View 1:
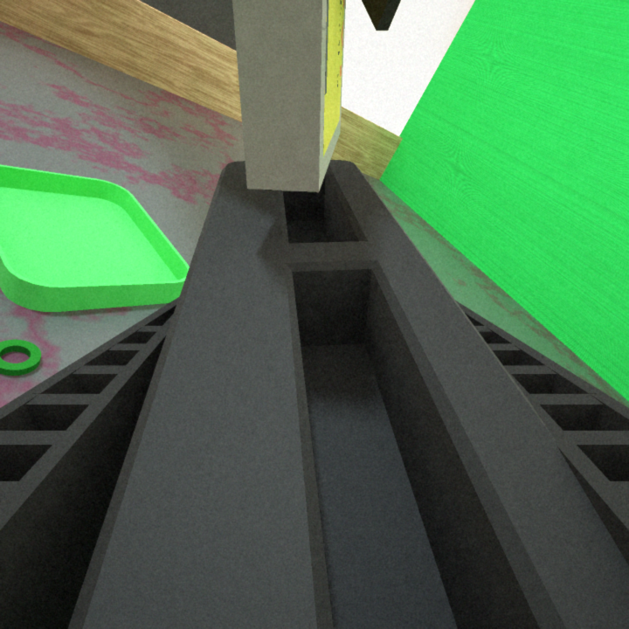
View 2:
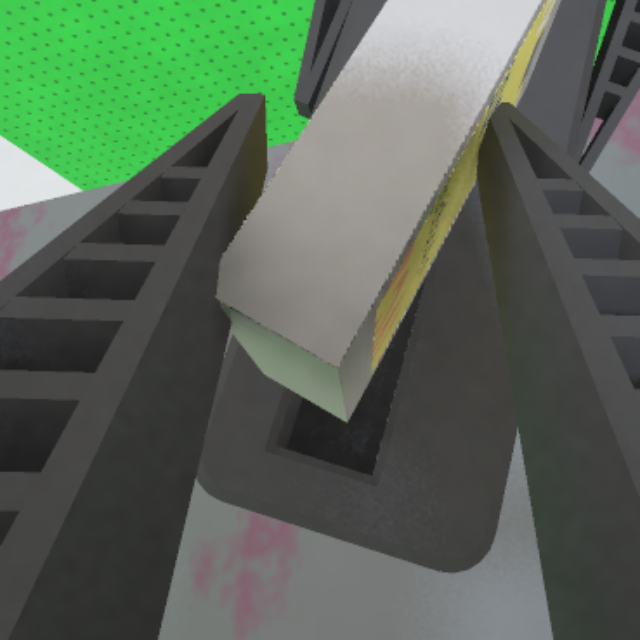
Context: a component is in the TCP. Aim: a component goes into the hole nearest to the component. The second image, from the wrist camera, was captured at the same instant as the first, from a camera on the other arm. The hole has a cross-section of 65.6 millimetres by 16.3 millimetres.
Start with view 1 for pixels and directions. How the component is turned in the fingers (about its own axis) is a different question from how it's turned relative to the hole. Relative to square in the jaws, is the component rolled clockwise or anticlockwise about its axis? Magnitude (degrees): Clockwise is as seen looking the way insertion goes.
clockwise, 27°

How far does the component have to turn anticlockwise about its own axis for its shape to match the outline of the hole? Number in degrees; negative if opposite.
13

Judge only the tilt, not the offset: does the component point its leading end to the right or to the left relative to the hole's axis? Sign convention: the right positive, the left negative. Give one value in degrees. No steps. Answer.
0

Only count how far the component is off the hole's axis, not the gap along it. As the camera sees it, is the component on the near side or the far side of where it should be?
the near side
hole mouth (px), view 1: [311, 194]
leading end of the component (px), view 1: [304, 154]
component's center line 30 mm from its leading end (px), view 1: [304, 12]
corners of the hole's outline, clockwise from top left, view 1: [280, 166], [325, 165], [360, 238], [288, 240]
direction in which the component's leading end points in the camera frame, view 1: [-0.01, 0.83, 0.56]
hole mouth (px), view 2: [380, 267]
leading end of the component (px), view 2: [405, 220]
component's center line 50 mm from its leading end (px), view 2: [428, 71]
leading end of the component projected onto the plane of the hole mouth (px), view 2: [401, 242]
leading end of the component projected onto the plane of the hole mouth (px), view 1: [304, 200]

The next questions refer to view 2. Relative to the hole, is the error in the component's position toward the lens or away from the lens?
Away from the lens

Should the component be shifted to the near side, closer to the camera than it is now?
Yes
